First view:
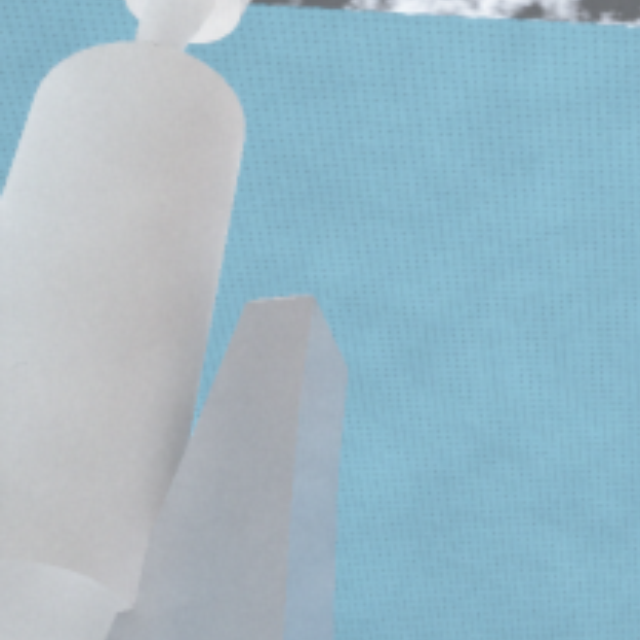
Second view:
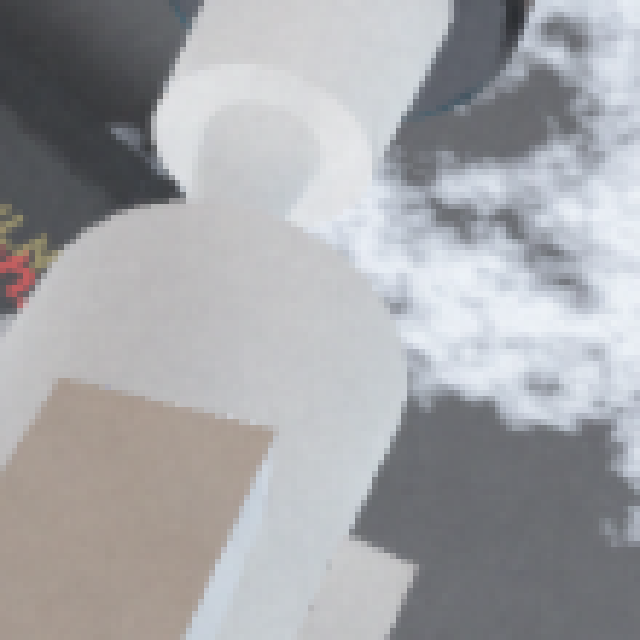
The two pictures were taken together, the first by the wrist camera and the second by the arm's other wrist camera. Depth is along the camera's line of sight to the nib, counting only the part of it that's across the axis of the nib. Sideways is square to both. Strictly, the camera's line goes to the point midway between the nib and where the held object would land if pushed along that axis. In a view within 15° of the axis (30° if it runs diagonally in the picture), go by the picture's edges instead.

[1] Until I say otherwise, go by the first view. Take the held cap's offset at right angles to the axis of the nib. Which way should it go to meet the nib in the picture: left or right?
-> Left
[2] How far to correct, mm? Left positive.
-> 1 mm
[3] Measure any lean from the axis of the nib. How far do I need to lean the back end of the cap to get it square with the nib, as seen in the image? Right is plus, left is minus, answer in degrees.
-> -7°
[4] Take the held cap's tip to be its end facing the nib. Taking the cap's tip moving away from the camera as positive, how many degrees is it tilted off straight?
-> 7°
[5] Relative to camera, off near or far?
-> Far
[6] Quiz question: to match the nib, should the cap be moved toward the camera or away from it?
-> Toward it
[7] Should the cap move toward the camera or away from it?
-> toward
